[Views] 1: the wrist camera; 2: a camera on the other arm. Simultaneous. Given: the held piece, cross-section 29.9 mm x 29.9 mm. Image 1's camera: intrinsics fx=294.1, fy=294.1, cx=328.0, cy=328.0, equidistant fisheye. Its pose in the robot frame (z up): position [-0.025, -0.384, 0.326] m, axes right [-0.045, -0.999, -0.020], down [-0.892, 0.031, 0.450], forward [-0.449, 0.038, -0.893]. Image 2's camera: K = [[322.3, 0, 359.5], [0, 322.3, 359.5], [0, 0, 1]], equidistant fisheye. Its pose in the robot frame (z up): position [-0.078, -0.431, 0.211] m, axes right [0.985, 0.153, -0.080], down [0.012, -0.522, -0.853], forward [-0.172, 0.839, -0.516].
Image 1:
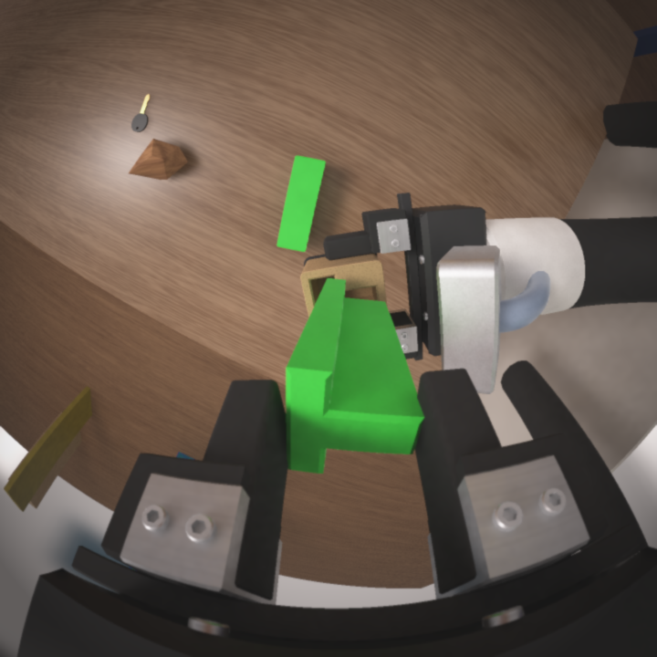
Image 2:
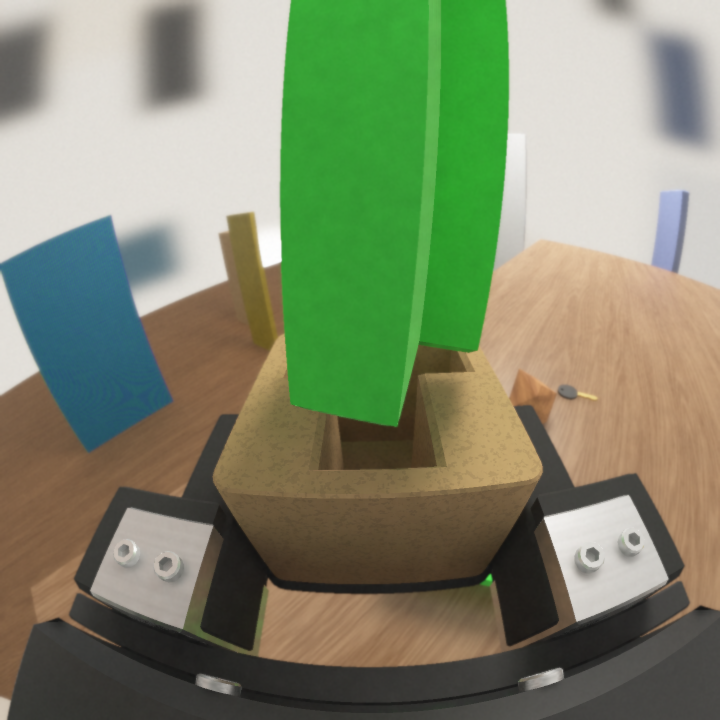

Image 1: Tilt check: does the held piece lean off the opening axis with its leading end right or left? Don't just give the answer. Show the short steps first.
Leading end at (354, 308)
50 mm back along its center line: (354, 349)
If it were straight, that would be at (362, 359)
The difference has a component of 6.9 px left
At about 2.81 px/mm, that's 6.9 / 2.81 = 2.5 mm
Its tail end leans asin(2.5 / 50) = 3° that way, so its leading end points right
Final answer: right
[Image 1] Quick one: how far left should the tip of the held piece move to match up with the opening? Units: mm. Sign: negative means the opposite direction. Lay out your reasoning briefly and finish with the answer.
Leading end at (354, 308), opening at (346, 304)
Gap along the axis ≈ 7.4 mm
Pushed straight in, it lands at (353, 303)
Its miss has a component of 7.1 px right
Scale that way ≈ 1.87 px/mm
Offset = 7.1 / 1.87 = 3.8 mm
Final answer: 3.8
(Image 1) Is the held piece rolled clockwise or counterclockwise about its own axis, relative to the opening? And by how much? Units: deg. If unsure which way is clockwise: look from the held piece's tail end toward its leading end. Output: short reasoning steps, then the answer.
Across its leading end, its midline runs from (328, 306) to (381, 311)
Matched to the opening, that would run from (328, 312) to (381, 305)
So it's rolled about 14° clockwise
Final answer: 14° clockwise
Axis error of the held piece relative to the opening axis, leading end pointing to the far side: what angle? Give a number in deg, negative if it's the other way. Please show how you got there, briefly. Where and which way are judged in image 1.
Leading end at (354, 308)
50 mm back along its center line: (354, 349)
If it were straight, that would be at (362, 359)
The difference has a component of 10.6 px to the near side
At about 2.42 px/mm, that's 10.6 / 2.42 = 4.4 mm
Its tail end leans asin(4.4 / 50) = 5° that way, so its leading end points to the far side
Final answer: 5
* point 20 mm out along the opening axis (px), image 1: (348, 319)
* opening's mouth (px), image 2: (375, 385)
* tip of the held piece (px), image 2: (374, 359)
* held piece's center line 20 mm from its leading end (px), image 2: (383, 213)
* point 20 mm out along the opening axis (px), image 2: (371, 264)
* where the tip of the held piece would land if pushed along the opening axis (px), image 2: (375, 399)
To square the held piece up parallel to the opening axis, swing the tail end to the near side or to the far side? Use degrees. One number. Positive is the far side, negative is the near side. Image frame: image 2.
-3
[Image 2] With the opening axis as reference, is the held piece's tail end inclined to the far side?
yes
